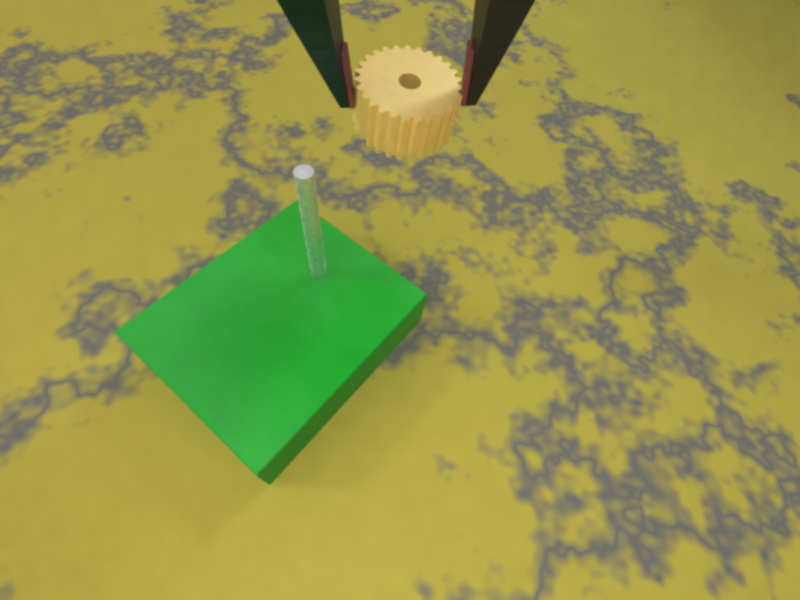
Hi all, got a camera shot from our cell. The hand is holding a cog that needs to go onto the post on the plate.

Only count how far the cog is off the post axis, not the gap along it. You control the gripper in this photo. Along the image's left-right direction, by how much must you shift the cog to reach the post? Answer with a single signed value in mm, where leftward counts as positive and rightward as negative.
+27.6 mm
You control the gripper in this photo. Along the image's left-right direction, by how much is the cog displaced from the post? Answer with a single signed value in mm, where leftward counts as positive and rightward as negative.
-27.6 mm
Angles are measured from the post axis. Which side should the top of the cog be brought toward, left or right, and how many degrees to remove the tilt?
Left, 2°
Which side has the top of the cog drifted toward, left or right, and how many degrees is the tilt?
Right, 2°
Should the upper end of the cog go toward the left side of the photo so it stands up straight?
Yes
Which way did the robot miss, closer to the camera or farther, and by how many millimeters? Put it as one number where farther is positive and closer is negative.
+19.4 mm
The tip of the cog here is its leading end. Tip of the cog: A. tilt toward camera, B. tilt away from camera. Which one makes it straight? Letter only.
A
